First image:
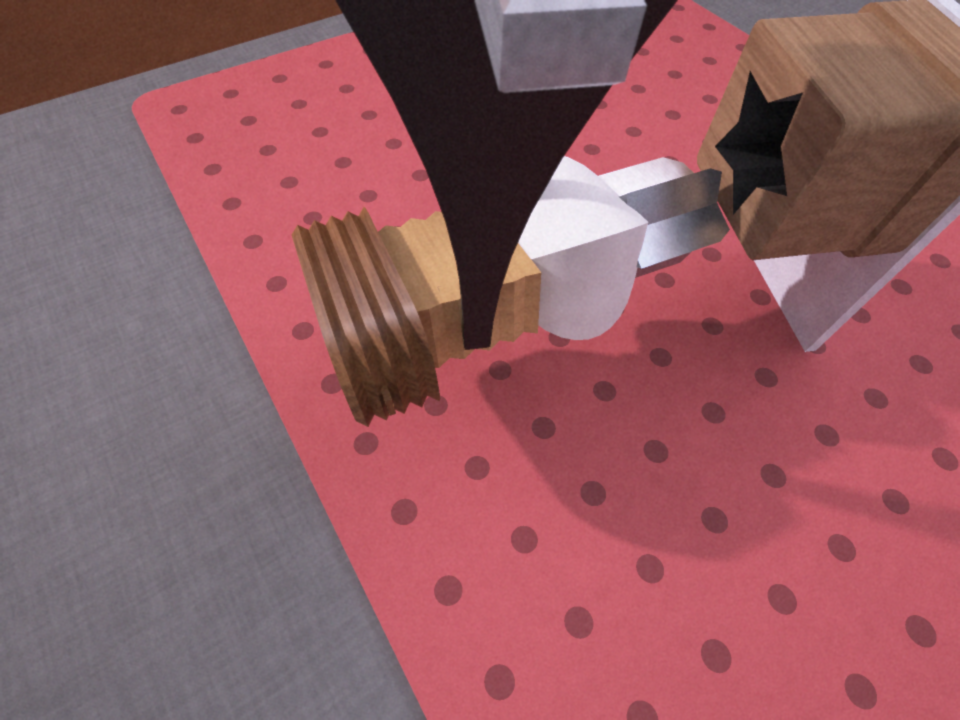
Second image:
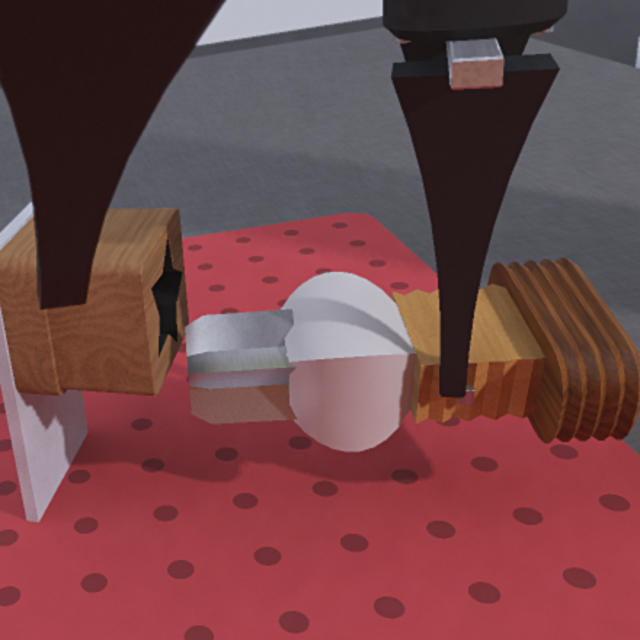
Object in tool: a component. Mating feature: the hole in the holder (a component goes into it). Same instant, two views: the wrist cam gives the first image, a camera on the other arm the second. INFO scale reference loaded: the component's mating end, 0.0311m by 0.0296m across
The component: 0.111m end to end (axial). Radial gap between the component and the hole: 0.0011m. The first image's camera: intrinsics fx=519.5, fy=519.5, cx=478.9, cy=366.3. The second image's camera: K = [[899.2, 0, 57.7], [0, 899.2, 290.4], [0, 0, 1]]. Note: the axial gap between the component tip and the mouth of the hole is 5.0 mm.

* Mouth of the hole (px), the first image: (754, 146)
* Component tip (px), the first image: (699, 204)
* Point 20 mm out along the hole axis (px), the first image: (678, 152)
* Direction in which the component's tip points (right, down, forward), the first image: [0.92, -0.33, 0.21]
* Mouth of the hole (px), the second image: (168, 299)
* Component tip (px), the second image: (188, 369)
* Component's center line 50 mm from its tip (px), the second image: (365, 358)
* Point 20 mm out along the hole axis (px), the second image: (237, 301)
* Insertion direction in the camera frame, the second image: [-0.93, -0.03, 0.37]
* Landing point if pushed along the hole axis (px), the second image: (171, 368)
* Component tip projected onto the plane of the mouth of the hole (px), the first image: (715, 203)
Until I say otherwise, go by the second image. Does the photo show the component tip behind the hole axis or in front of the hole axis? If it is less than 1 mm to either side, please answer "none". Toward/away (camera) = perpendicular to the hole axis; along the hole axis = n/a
Behind
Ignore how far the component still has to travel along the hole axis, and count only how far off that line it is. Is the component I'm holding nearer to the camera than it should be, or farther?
It's farther than it should be.
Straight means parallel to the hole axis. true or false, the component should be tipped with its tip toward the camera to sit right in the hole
false
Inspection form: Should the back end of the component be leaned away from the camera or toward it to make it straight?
The back end should be leaned 13° toward the camera.
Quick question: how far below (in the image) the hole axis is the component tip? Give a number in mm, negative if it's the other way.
20.1
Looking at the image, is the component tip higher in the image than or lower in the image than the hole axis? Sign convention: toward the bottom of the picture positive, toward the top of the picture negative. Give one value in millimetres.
20.1
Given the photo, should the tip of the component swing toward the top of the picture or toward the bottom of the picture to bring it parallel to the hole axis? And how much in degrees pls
Up, 7°
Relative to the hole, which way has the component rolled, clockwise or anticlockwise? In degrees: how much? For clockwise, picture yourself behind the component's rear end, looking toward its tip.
Anticlockwise, 9°
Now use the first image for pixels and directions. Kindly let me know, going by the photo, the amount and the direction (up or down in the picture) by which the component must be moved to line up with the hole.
Up, 13.7 mm
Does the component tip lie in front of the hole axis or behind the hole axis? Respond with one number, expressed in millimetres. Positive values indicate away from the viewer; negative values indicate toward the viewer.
16.6
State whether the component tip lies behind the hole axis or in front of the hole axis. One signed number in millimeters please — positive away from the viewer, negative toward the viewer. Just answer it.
16.6
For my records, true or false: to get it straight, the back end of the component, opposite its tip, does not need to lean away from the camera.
False
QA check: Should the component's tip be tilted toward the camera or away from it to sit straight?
The tip should be tilted 11° toward the camera.
